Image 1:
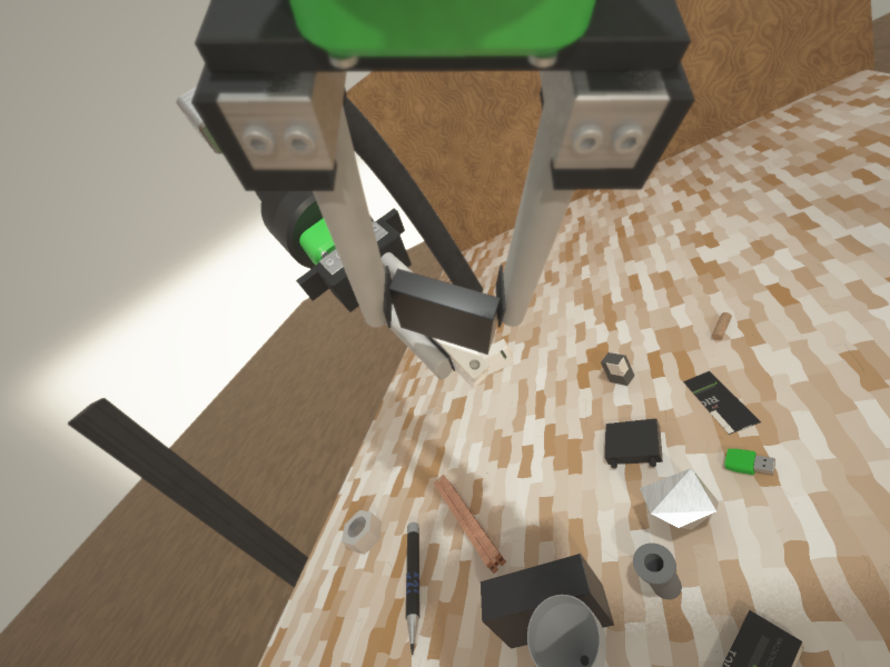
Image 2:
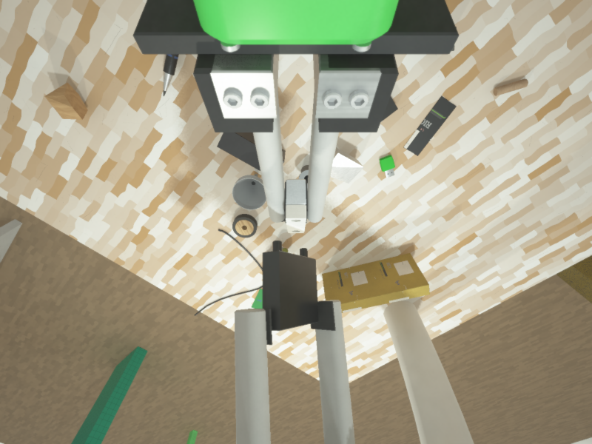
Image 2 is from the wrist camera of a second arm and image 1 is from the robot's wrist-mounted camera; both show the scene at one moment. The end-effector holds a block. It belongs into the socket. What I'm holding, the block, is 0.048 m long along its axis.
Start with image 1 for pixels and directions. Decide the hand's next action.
Tilt the block's tail end 3° toward the viewer, pivoting on its leading end. Roll it 29° clockwise, as seen from its tail end. Shift the block 3.3 mm to the right. Then push it straight in.

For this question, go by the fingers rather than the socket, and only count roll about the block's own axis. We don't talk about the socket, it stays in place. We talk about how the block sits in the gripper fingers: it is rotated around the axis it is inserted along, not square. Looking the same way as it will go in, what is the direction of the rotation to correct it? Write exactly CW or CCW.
CCW

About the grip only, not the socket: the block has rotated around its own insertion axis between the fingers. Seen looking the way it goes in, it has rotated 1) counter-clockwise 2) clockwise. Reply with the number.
2
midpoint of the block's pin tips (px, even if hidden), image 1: [447, 337]
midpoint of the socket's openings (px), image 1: [454, 343]
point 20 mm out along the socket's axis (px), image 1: [453, 330]
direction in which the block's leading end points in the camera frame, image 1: [0.04, 0.39, 0.92]
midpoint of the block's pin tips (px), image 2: [291, 245]
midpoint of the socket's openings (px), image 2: [296, 226]
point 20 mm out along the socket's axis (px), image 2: [296, 257]
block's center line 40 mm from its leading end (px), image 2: [293, 312]
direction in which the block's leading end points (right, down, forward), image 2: [-0.03, -0.97, 0.26]
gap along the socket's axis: 12.2 mm
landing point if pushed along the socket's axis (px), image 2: [291, 226]
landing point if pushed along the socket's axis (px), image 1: [448, 344]

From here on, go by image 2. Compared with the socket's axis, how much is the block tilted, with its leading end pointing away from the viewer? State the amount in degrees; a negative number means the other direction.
2

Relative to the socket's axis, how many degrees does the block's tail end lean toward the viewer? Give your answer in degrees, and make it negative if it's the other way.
2
